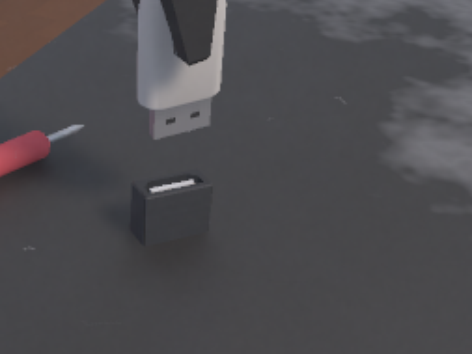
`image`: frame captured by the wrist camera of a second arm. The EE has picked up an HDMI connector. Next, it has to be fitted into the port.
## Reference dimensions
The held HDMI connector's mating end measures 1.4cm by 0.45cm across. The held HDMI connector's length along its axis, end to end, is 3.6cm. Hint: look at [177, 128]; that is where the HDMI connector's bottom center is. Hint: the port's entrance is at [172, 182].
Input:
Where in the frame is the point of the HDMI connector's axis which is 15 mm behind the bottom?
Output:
[180, 71]
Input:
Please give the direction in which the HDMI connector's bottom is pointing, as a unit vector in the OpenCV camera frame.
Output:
[-0.03, 0.75, 0.66]
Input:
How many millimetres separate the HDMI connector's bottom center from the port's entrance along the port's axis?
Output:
14 mm
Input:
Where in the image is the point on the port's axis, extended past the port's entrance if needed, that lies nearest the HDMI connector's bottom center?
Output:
[176, 129]
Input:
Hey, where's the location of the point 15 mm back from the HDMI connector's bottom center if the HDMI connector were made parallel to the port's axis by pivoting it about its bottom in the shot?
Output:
[181, 67]
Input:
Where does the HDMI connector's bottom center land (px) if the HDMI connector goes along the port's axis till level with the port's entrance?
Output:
[174, 181]
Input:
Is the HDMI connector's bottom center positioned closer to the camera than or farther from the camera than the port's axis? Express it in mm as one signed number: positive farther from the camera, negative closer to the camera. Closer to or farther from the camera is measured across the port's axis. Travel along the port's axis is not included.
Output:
1
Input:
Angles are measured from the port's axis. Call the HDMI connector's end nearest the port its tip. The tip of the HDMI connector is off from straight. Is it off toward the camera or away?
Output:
away
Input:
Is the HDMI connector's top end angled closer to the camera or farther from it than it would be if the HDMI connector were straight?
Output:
It's angled closer to the camera.
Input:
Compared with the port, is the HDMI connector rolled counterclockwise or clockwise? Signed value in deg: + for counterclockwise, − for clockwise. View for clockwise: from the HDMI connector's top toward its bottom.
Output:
-0.3
